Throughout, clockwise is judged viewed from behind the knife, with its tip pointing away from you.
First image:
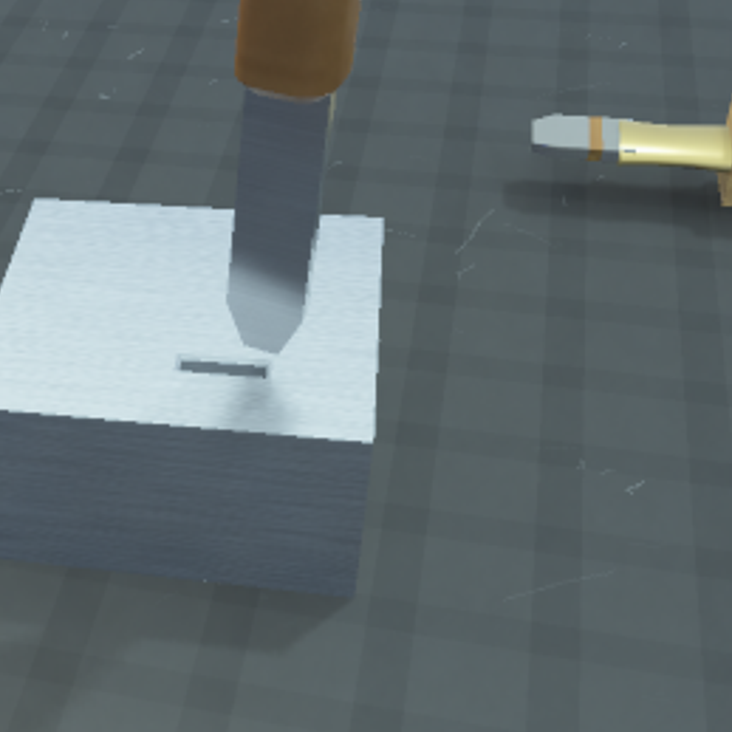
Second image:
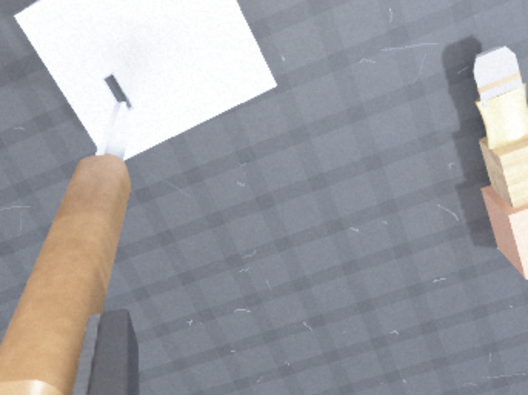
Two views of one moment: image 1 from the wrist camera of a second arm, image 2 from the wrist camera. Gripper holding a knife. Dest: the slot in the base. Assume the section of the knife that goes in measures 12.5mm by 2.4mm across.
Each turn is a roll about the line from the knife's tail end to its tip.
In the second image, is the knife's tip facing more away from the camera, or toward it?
Away
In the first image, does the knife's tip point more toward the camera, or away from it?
Away
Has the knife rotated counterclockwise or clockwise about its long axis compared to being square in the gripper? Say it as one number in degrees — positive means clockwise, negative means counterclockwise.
0
